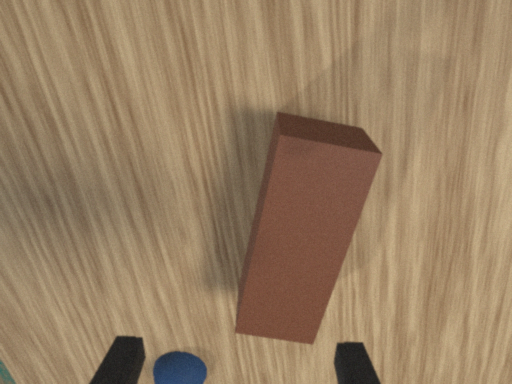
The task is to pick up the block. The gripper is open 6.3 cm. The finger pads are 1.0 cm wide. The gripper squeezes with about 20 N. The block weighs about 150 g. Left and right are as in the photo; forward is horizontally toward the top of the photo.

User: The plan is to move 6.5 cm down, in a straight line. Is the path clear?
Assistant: No

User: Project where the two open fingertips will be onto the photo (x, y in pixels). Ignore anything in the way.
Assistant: (181, 237) and (311, 240)

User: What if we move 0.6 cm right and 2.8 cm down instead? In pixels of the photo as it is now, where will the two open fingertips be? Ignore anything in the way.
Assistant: (179, 288) and (338, 292)

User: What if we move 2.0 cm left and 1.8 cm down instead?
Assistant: (105, 307) and (273, 312)

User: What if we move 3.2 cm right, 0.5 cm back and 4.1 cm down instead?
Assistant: (245, 278) and (391, 282)

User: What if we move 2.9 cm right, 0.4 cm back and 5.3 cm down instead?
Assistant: (239, 258) and (376, 262)
